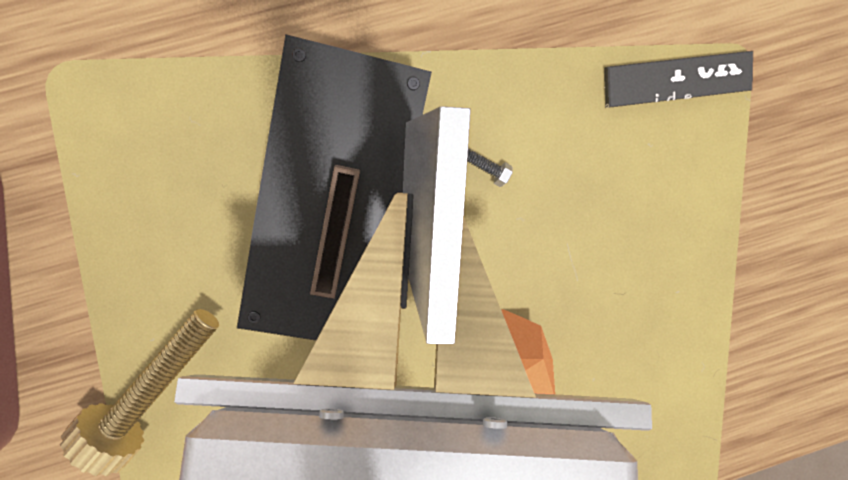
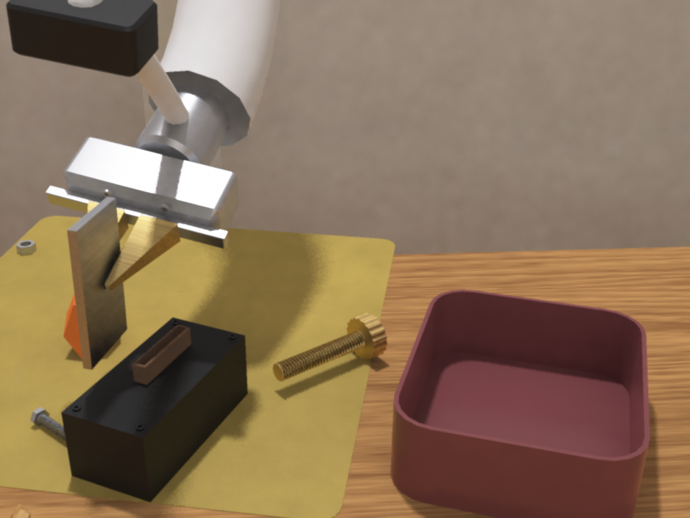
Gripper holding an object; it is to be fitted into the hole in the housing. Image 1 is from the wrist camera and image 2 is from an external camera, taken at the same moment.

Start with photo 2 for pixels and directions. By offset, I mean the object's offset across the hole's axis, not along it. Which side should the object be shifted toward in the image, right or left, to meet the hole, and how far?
Right, 29.8 mm
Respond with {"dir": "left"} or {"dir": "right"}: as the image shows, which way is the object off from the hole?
{"dir": "left"}
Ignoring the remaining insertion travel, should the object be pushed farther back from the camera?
Yes.
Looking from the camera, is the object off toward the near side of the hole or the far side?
Near side
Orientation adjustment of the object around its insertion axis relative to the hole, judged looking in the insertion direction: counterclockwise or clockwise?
clockwise
